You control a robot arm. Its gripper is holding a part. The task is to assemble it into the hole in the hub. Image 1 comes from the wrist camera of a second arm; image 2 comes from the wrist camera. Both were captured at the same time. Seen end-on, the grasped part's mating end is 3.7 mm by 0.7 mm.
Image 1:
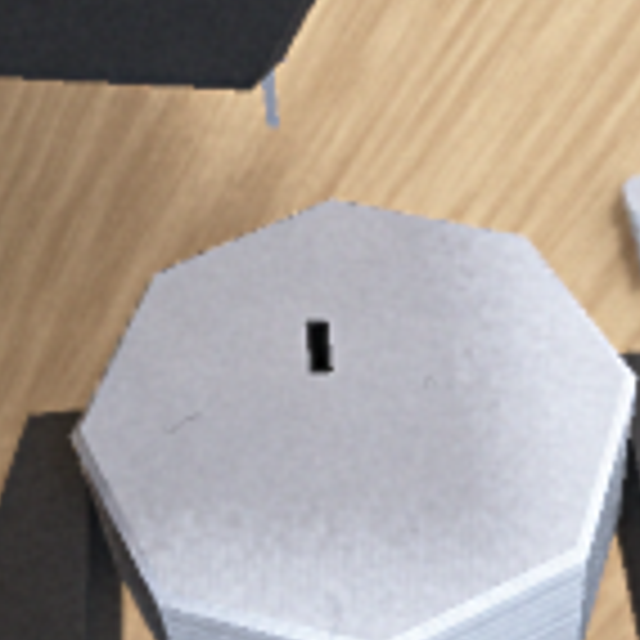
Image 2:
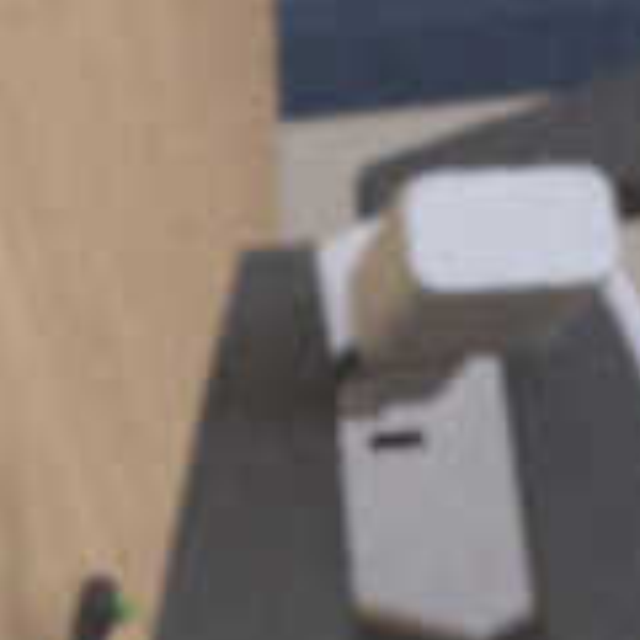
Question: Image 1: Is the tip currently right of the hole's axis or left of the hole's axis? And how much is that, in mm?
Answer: left, 1.0 mm

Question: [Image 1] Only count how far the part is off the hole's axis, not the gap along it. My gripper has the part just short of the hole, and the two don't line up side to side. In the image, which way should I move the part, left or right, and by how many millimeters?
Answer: Right, 1.0 mm

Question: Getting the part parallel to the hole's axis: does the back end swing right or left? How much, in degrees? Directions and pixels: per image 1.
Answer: Hard to tell from this view: probably between 13.0° left and 19.0° right. I'd look again from closer, or from another side.

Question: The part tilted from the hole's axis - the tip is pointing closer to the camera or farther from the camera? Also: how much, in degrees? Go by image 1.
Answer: Unclear from this view: somewhere between 6.0° closer and 25.0° farther. A closer look or another angle would help.

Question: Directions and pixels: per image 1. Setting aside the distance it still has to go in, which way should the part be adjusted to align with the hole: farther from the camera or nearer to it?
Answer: Nearer

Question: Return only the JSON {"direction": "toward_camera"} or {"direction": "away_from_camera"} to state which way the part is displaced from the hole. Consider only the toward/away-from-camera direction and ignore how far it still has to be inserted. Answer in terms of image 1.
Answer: {"direction": "away_from_camera"}
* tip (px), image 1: (271, 103)
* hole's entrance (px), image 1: (318, 346)
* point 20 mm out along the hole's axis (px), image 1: (292, 138)
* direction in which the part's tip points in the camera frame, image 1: [0.02, 0.44, 0.90]
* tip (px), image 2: (354, 417)
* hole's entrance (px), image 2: (397, 440)
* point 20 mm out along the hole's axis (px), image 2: (388, 399)
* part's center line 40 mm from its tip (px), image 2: (474, 274)
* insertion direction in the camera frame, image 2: [0.04, 0.27, 0.96]
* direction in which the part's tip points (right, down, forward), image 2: [-0.17, 0.30, 0.94]
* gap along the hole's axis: 20.5 mm
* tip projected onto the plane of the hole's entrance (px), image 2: (366, 456)
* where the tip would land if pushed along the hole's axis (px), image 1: (300, 318)

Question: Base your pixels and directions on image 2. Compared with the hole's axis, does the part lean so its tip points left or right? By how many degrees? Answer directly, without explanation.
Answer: left, 11.7°

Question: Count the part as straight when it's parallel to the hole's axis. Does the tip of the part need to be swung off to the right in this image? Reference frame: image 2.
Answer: Yes.
